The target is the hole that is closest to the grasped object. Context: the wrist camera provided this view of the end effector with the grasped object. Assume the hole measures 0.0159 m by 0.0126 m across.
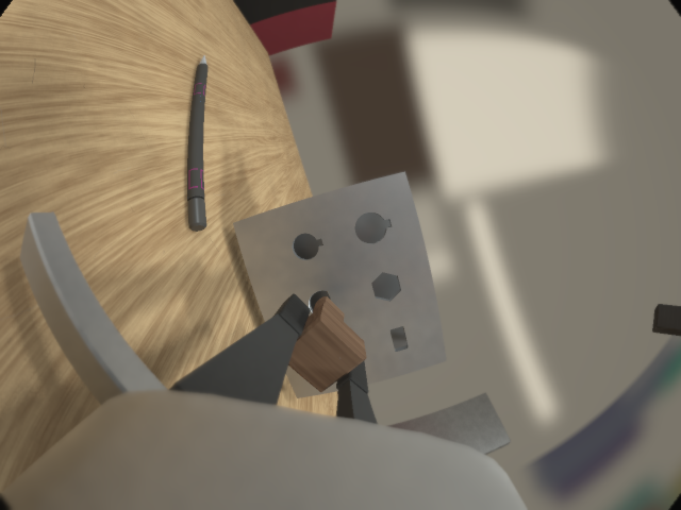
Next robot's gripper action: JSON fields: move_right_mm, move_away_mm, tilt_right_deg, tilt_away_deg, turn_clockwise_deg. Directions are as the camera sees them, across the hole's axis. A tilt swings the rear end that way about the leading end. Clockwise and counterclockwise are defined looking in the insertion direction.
{"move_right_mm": -3.8, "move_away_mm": 2.8, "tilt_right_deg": 0, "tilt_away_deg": 0, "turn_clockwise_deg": 28}
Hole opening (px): (323, 304)
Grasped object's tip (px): (329, 310)
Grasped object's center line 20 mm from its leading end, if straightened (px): (326, 325)
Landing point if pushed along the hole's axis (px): (330, 301)
